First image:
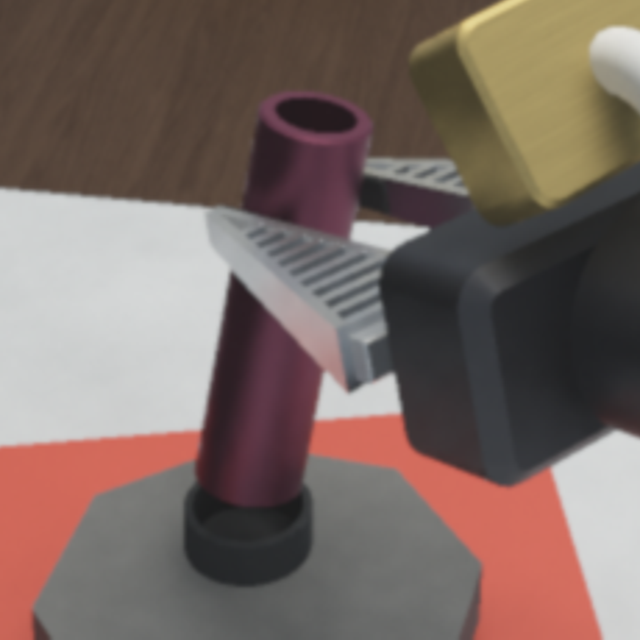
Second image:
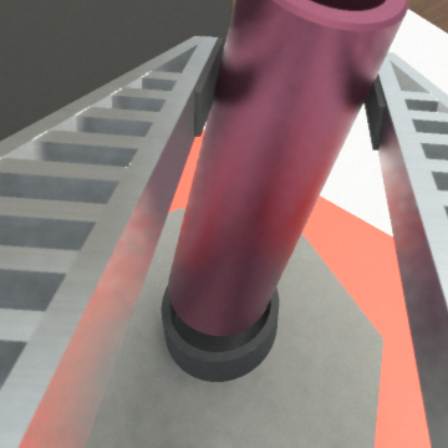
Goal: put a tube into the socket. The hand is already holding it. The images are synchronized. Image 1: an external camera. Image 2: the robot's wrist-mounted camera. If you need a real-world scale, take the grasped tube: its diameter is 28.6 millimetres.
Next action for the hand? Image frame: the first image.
Tilt the tube's back end 9 degrees to the left and 7 degrees toward the viewer, pivoting on its tip. Then slide it straight in.
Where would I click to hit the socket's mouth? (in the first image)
(248, 503)
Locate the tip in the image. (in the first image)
(248, 475)
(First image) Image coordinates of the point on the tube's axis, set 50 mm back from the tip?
(280, 308)
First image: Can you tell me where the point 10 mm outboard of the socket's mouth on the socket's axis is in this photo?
(248, 473)
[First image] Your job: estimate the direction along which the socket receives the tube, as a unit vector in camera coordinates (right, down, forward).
[-0.06, 0.88, 0.47]
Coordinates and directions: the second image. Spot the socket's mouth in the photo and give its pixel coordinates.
(221, 301)
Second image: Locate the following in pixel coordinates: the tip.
(220, 285)
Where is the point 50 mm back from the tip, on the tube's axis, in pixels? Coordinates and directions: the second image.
(259, 174)
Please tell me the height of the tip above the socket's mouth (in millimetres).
10 mm
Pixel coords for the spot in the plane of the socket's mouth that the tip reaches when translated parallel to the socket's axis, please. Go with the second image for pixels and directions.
(220, 302)
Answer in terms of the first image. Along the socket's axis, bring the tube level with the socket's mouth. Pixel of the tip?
(248, 503)
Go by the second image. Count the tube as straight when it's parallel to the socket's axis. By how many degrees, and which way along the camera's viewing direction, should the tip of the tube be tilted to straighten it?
2° toward the camera
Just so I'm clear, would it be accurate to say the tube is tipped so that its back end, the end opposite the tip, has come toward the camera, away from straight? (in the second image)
Yes
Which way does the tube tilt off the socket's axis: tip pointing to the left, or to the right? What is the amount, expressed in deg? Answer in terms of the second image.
Left, 11 degrees
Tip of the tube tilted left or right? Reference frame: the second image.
Left
